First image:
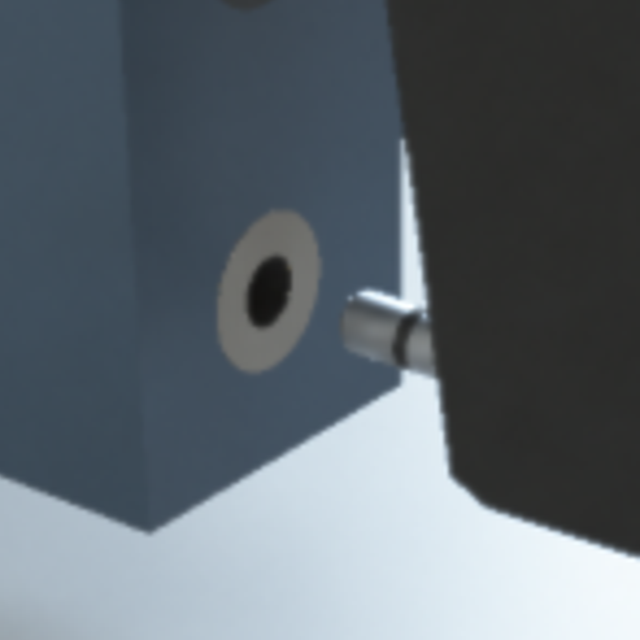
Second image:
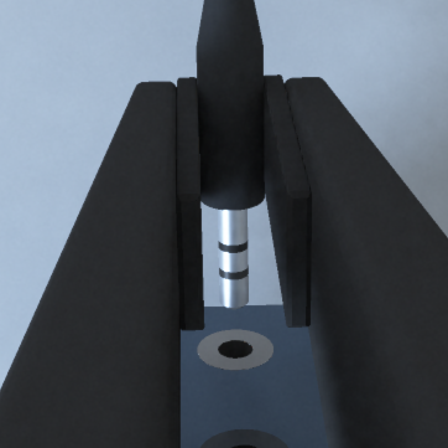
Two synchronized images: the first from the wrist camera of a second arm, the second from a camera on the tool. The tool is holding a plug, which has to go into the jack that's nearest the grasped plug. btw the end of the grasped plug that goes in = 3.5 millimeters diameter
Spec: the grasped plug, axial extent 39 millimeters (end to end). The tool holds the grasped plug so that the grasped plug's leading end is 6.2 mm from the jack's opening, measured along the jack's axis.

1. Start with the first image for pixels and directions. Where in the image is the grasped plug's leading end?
(352, 318)
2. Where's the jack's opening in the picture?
(268, 291)
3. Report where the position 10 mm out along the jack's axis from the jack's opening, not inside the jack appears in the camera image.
(405, 337)
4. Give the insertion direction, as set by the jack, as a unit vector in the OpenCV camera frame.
[-0.78, -0.39, 0.49]
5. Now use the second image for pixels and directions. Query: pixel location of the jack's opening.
(235, 349)
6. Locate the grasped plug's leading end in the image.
(234, 304)
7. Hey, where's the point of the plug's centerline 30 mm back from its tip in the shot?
(230, 65)
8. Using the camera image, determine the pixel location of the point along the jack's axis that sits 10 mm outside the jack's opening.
(234, 275)
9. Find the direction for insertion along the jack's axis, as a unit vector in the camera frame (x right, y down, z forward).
[0.03, 0.94, 0.33]
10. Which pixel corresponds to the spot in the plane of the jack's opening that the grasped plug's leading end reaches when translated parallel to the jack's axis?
(235, 349)
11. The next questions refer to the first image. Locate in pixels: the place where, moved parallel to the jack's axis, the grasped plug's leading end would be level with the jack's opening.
(269, 291)
